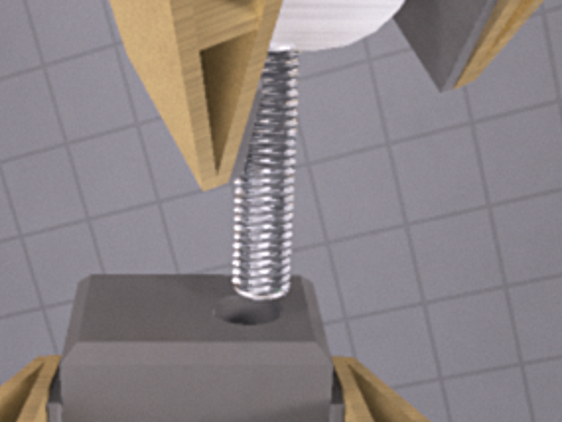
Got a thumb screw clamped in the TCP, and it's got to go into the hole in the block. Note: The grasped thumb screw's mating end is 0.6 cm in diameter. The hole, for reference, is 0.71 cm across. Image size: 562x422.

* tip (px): [261, 289]
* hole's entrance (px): [247, 309]
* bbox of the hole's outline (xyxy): [214, 295, 281, 323]
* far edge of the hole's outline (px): [248, 295]
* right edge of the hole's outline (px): [281, 310]
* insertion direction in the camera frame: [-0.01, 0.88, 0.48]
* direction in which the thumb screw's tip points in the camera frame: [-0.01, 0.88, 0.48]
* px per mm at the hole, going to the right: 9.5
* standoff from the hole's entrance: 2.1 mm
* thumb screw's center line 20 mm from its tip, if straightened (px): [267, 98]
